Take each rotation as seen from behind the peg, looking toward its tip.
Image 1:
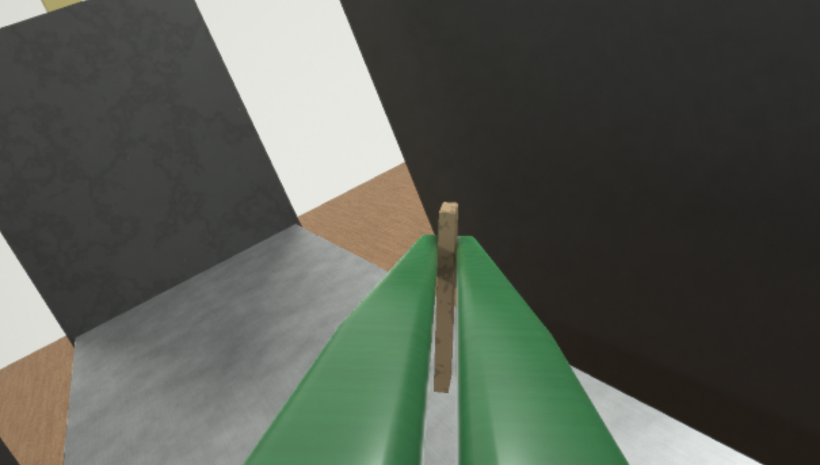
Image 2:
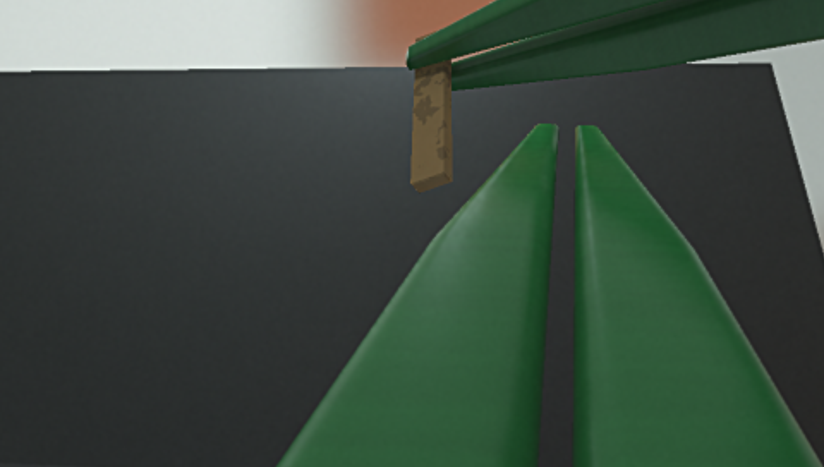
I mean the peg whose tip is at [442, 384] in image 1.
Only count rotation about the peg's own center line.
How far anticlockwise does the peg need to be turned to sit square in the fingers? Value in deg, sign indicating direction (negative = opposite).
5
